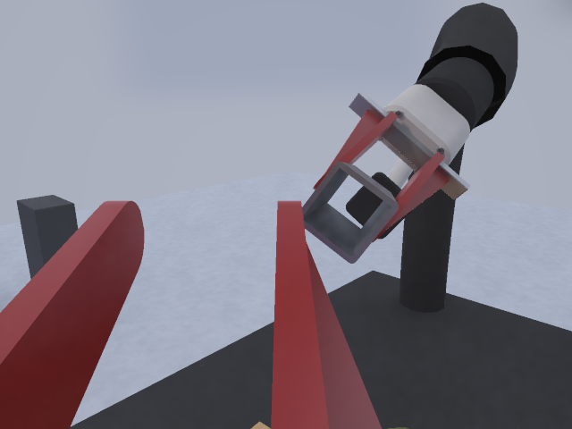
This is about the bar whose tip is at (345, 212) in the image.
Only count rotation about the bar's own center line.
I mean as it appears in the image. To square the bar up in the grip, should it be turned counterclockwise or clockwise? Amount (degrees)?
clockwise, 5°

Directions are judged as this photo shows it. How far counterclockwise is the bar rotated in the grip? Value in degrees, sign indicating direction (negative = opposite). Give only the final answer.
5

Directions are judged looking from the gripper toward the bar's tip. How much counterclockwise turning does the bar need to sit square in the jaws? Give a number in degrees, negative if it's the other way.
5
